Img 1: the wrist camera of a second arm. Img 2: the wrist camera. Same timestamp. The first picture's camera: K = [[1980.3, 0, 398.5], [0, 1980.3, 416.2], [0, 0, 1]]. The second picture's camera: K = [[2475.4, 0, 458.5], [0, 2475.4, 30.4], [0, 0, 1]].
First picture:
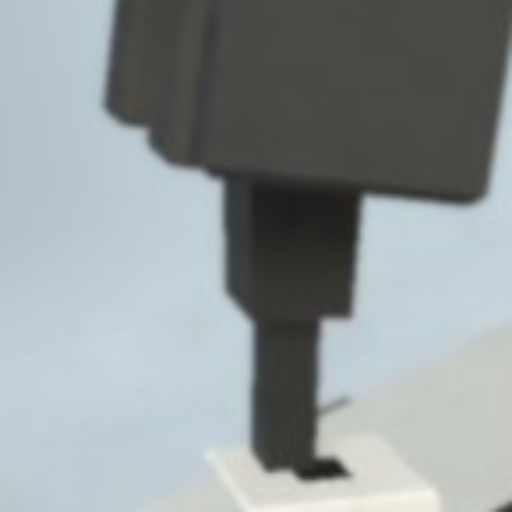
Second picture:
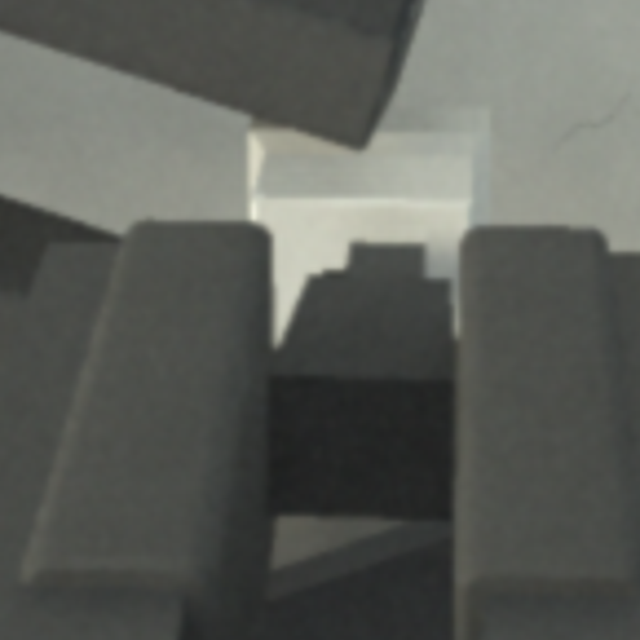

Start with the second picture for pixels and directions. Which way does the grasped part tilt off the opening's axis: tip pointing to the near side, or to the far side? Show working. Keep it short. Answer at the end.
If it were straight, the grasped part would be seen about 17° from end-on
It's seen about 20° from end-on
Its rear end leans 20 - 17 = 3° to the far side, so its tip points to the near side
=> near side

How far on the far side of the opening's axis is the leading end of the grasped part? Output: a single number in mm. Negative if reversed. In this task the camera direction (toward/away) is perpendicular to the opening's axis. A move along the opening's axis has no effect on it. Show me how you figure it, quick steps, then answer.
The second picture: tip at (388,267), opening at (360,297)
The first picture: tip at (282,461), opening at (318,469)
Let g be the gap along the axis, d the offset away from the second picture's camera, and s the offset to the right in the second picture
s ≈ 1.8 mm
In the second picture it looks -2.5 mm out along the axis: 0.3 g + 0.95 d - 0.01 s = -2.5
In the first picture it looks 0.7 mm out along the axis: 0.95 g + 0.04 d + 0.3 s = 0.7
Solving: g = 0.3 mm, d = -2.7 mm
=> -2.7

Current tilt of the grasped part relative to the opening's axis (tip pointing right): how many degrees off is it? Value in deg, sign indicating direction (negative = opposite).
1
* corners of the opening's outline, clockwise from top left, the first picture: (283,461), (335,456), (354,477), (300,482)
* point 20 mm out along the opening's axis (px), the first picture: (313,223)
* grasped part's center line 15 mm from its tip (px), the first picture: (287,279)
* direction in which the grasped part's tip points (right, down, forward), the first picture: [-0.05, 0.96, 0.28]
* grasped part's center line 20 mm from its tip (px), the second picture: (373,367)
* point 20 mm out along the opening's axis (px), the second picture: (348,386)
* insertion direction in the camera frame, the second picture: [0.00, -0.20, 0.98]
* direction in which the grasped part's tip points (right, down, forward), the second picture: [0.02, -0.25, 0.97]
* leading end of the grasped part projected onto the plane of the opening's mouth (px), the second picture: (388,266)
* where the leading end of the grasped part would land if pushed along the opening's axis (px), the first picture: (282,464)
